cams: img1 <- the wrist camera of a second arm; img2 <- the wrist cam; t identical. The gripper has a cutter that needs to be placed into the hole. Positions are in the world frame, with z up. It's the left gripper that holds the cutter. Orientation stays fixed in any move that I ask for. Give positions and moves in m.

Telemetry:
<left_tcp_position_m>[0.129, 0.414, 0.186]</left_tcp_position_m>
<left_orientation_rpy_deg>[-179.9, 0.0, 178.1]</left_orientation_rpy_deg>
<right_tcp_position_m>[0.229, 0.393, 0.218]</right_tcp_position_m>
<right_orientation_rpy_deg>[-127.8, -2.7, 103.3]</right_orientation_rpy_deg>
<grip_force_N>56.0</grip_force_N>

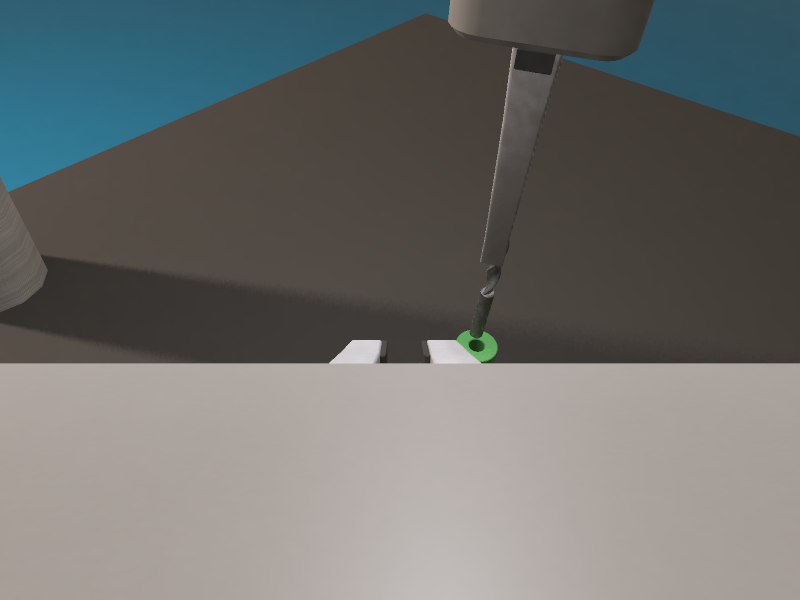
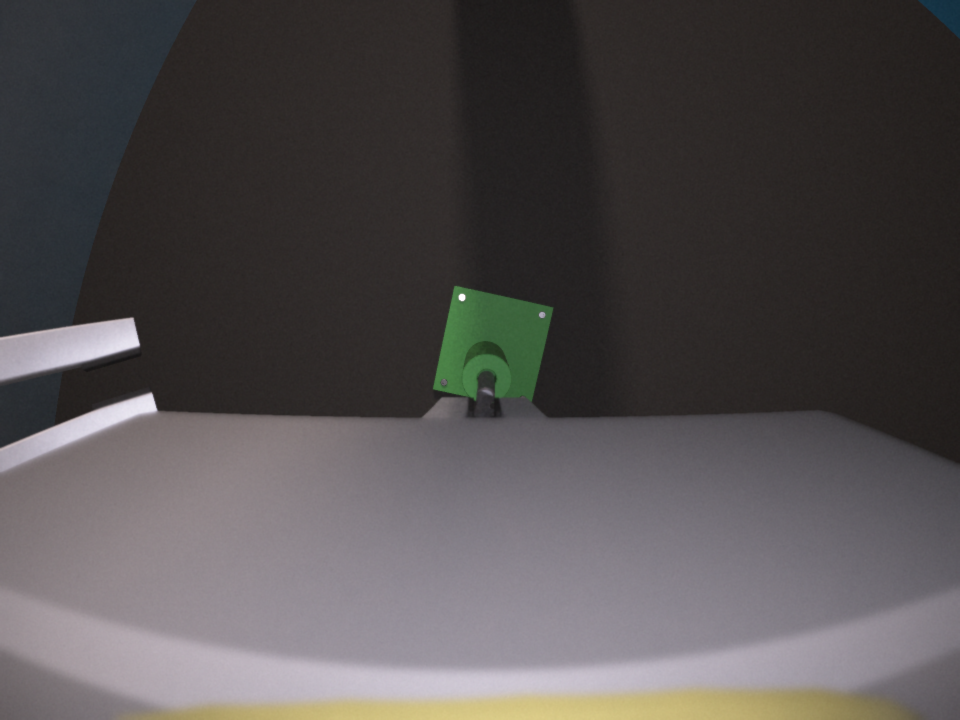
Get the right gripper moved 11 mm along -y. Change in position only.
[0.000, -0.011, 0.000]
